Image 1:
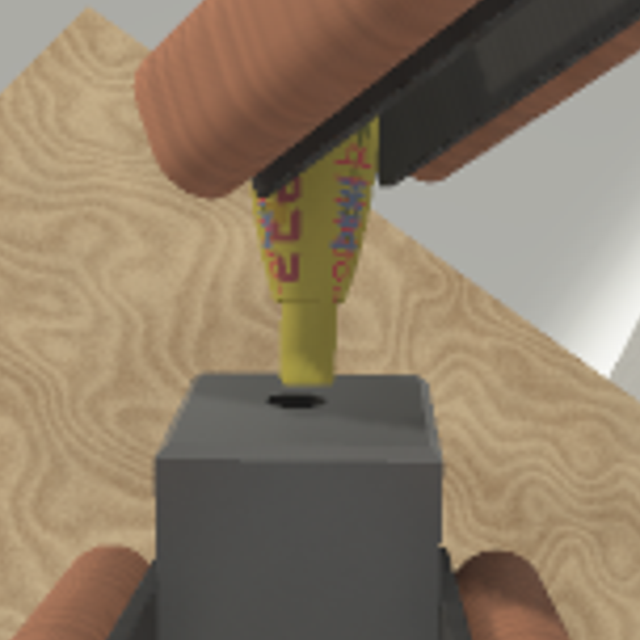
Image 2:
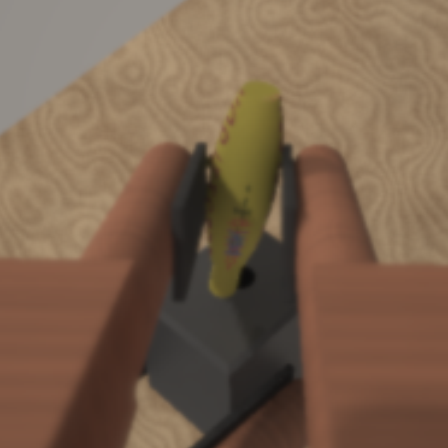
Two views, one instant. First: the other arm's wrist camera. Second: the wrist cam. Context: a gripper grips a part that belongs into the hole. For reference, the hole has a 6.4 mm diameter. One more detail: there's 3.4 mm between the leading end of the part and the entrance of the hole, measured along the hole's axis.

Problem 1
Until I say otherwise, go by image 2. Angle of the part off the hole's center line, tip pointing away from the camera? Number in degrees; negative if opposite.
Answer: -9
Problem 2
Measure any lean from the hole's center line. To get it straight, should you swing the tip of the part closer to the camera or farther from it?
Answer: farther
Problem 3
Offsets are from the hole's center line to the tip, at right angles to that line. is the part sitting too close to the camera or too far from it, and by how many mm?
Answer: too close to the camera, 5.9 mm
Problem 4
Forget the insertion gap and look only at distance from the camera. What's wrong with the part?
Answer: Too close to the camera.
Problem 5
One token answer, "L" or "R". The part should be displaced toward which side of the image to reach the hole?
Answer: R
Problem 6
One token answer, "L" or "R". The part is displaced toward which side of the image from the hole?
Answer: L
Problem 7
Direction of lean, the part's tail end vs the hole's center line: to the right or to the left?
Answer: Right
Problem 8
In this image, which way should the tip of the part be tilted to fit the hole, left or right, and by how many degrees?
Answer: Right, 10 degrees
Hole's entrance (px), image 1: (296, 400)
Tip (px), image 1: (307, 385)
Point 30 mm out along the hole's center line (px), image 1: (297, 111)
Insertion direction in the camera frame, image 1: [-0.02, 0.95, 0.30]
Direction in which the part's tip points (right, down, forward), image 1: [-0.02, 1.00, 0.06]
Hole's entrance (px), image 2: (241, 276)
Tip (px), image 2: (221, 289)
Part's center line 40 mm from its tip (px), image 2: (254, 126)
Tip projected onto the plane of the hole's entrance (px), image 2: (222, 299)
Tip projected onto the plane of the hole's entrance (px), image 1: (307, 417)
